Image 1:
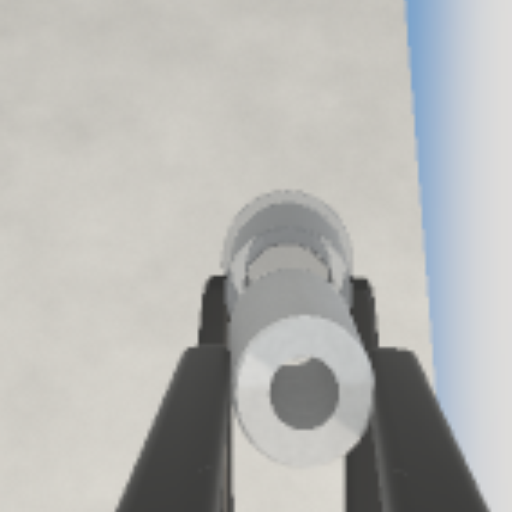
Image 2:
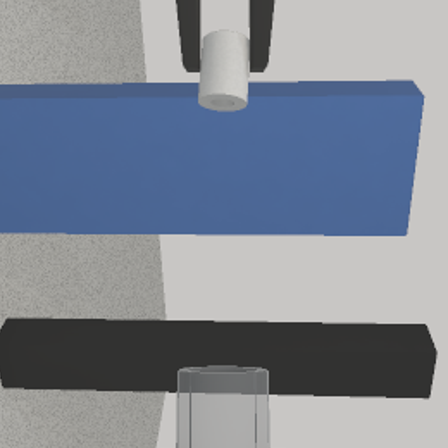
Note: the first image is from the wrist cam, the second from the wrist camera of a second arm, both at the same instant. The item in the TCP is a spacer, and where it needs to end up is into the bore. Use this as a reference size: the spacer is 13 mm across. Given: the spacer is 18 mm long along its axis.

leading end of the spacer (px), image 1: (290, 333)
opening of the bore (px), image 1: (288, 293)
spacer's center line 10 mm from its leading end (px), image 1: (297, 364)
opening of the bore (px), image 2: (222, 369)
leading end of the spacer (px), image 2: (222, 102)
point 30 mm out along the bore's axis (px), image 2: (222, 230)
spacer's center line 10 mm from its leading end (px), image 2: (224, 68)
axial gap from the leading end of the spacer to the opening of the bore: 65.5 mm
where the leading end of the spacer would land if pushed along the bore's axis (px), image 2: (223, 365)
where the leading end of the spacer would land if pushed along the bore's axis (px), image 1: (289, 210)

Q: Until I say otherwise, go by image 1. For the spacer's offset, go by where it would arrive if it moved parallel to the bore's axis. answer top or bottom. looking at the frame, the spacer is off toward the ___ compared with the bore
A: top

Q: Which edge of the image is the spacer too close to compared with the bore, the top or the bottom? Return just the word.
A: top

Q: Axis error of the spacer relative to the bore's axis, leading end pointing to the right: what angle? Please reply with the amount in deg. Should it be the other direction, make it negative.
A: -4

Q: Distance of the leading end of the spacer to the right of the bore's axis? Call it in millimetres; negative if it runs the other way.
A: +0.2

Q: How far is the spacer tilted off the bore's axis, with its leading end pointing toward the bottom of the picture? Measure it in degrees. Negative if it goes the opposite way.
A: 0

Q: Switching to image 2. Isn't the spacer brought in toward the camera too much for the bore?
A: No
